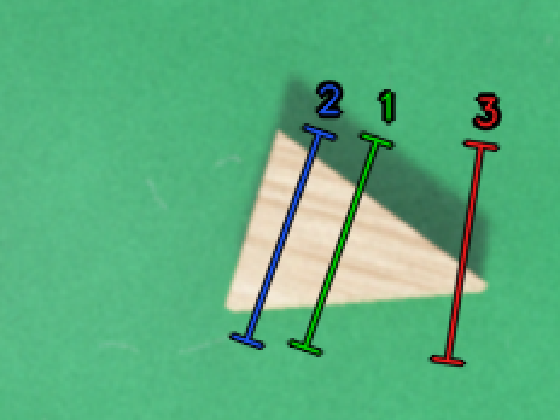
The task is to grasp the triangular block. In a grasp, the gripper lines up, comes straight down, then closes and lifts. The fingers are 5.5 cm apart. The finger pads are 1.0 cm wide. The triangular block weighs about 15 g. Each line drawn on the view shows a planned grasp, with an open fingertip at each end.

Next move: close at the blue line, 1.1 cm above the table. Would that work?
Yes.
